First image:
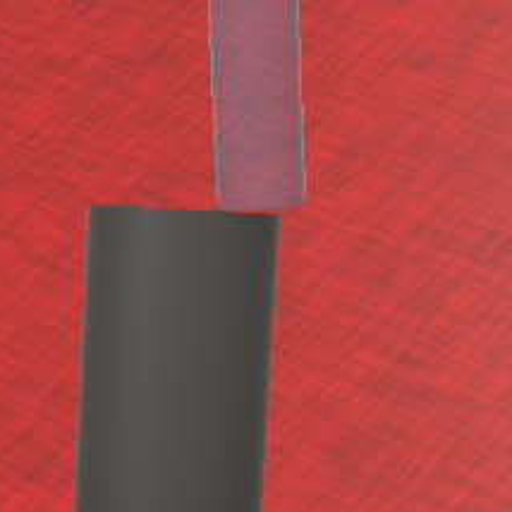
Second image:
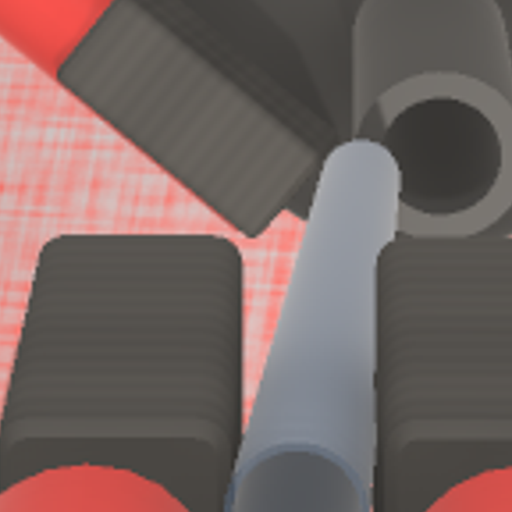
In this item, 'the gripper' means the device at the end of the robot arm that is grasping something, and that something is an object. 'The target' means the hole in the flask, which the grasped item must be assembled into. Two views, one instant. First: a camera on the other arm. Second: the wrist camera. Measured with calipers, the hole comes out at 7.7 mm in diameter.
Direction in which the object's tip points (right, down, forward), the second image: [-0.01, -0.09, 1.00]

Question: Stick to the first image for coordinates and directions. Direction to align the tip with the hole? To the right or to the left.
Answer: Left

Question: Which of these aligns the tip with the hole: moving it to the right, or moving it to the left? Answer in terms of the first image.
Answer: Left
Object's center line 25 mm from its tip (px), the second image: (350, 233)
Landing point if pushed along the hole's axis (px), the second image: (360, 176)
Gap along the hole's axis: 0.6 mm

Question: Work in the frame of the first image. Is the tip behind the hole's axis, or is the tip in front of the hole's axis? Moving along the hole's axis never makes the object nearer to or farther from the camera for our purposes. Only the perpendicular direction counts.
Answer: In front

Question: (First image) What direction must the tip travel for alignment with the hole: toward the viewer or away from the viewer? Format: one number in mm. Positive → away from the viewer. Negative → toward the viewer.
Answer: 2.9
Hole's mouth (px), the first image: (184, 208)
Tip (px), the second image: (360, 179)

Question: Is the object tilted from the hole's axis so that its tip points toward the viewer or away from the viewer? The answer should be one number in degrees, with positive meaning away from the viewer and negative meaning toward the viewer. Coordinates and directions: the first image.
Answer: 7

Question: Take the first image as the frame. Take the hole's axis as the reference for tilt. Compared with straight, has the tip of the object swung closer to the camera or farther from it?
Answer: farther
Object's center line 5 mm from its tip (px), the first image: (257, 113)
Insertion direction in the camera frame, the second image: [-0.04, -0.25, 0.97]
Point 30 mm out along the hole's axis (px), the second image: (455, 308)
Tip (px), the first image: (261, 203)

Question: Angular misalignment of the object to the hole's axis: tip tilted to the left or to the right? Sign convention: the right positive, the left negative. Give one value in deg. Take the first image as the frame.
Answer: 6
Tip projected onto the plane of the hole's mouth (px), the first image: (260, 213)
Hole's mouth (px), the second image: (440, 156)
